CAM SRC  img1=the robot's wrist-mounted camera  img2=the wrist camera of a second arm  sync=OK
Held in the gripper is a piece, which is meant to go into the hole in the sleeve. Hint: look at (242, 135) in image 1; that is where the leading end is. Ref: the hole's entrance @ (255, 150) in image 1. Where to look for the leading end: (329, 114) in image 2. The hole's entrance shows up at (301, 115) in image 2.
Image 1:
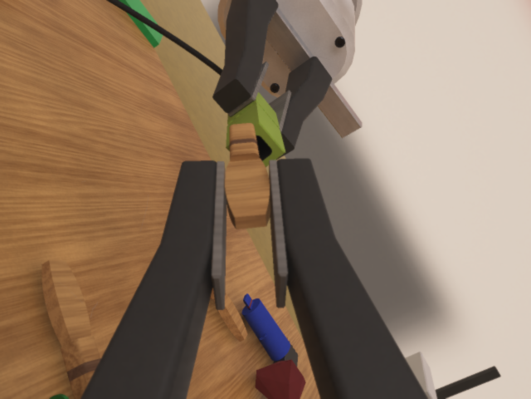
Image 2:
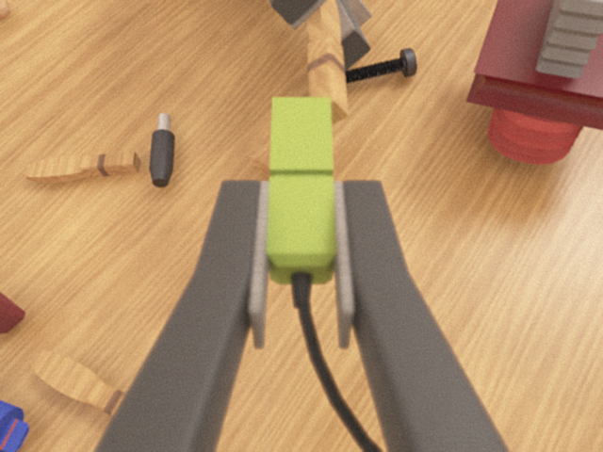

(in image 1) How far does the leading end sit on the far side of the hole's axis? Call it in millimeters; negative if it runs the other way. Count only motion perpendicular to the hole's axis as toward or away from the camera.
-5.0
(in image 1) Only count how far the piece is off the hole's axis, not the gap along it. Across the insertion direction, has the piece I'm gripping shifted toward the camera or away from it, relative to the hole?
It has shifted toward the camera.
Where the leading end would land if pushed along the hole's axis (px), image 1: (242, 134)
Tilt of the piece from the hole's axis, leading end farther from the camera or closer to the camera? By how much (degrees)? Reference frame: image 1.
1 deg closer
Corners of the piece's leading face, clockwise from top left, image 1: (228, 124), (253, 122), (255, 145), (231, 147)
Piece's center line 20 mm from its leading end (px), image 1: (245, 165)
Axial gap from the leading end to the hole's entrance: 0.3 mm
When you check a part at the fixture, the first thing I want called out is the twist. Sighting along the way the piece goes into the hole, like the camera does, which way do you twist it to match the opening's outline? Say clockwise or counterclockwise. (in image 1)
counterclockwise
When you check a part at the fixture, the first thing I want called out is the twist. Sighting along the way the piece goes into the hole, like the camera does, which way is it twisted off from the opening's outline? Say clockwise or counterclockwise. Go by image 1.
clockwise
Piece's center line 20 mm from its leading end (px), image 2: (325, 50)
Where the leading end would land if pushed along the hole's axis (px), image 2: (329, 115)
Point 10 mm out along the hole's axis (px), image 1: (257, 165)
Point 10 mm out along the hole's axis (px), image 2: (301, 82)
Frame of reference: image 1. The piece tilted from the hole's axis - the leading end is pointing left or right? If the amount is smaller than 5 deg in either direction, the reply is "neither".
neither
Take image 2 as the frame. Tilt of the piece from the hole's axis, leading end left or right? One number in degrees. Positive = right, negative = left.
1
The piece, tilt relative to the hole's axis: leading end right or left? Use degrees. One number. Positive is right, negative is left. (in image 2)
1
